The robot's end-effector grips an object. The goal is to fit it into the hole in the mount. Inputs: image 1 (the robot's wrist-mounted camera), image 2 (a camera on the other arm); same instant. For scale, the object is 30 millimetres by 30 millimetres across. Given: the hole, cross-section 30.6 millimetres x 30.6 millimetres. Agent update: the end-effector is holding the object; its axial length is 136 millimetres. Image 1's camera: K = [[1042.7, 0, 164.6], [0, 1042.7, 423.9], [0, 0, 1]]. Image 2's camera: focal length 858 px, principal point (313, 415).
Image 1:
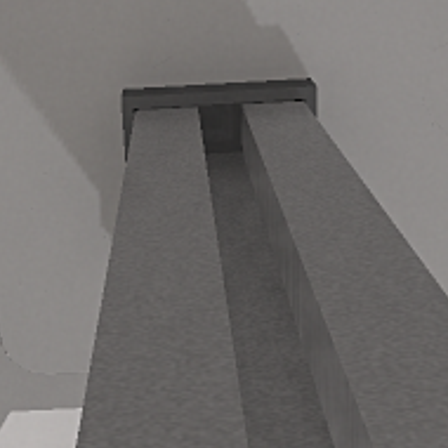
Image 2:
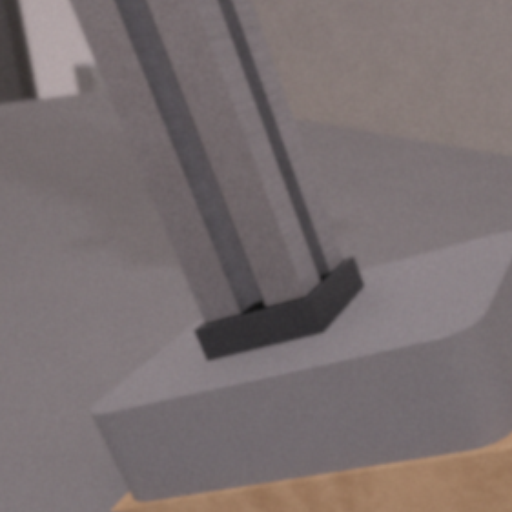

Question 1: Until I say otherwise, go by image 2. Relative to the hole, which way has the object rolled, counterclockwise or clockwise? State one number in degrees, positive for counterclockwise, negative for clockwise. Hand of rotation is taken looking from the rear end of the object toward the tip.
0
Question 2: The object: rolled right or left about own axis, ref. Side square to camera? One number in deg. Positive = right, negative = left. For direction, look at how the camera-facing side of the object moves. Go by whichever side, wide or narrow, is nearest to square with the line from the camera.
-28
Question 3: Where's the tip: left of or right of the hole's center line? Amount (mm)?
0 mm
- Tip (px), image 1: (222, 189)
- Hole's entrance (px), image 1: (221, 189)
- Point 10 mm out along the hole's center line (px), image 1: (224, 203)
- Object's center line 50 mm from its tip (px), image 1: (238, 271)
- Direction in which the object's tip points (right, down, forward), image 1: [0.00, -0.44, 0.90]
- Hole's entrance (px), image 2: (276, 292)
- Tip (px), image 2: (275, 290)
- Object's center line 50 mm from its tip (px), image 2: (203, 103)
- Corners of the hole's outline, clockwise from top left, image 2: (203, 325), (250, 286), (344, 260), (306, 298)
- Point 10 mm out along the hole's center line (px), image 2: (262, 257)
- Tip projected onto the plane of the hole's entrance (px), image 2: (276, 292)
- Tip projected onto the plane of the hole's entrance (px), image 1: (222, 188)
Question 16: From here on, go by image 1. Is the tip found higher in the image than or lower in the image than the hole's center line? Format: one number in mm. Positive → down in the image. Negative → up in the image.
0
